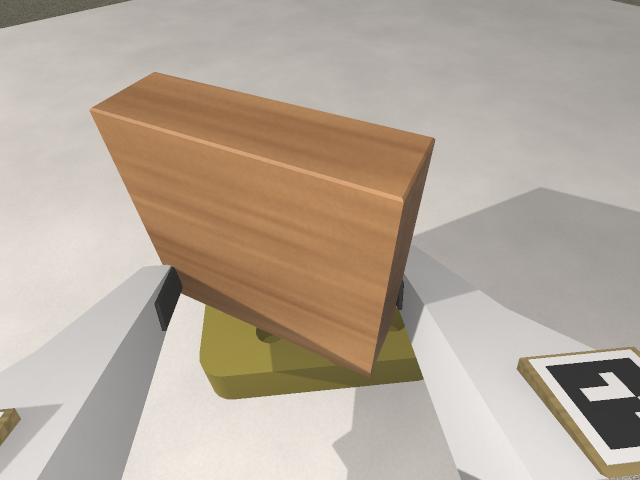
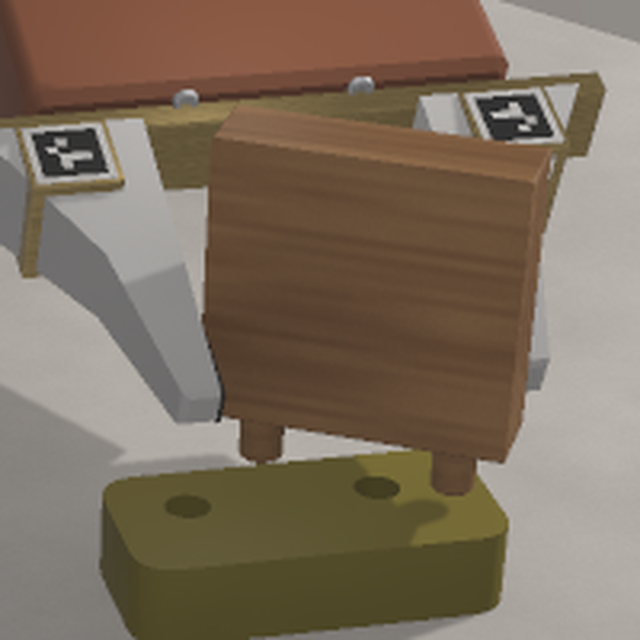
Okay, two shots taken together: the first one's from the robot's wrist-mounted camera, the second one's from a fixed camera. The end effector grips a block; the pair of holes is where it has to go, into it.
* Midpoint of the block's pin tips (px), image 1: (283, 327)
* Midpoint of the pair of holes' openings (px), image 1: (331, 324)
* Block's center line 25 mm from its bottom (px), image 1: (275, 271)
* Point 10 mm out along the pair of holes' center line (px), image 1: (332, 304)
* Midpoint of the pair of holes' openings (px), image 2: (282, 497)
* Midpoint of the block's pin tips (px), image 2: (355, 470)
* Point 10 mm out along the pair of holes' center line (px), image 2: (286, 448)
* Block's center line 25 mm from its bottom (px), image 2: (365, 346)
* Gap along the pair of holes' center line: 3.1 mm
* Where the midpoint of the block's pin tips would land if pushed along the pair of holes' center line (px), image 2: (354, 486)
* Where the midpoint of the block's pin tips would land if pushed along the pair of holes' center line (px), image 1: (284, 332)
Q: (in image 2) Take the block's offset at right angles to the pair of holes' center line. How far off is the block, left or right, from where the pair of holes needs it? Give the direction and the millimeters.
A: 12.6 mm right
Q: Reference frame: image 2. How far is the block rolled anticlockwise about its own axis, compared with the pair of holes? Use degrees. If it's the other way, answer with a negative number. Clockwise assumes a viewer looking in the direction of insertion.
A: -31.3
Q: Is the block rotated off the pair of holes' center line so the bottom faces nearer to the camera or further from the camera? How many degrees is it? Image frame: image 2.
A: 0.0°
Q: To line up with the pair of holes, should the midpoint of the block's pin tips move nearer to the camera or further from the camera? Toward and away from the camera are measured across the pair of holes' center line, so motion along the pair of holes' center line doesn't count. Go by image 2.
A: Nearer
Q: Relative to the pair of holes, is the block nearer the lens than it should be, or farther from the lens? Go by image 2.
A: Farther
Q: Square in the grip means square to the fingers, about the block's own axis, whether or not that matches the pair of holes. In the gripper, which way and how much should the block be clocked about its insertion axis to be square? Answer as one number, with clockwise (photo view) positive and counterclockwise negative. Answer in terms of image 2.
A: -31.3°
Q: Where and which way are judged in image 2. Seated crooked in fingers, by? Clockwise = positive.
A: +31.3°
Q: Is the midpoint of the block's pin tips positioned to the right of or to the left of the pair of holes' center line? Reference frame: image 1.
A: Left
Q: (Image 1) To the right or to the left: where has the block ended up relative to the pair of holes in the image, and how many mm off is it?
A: To the left, 13.8 mm
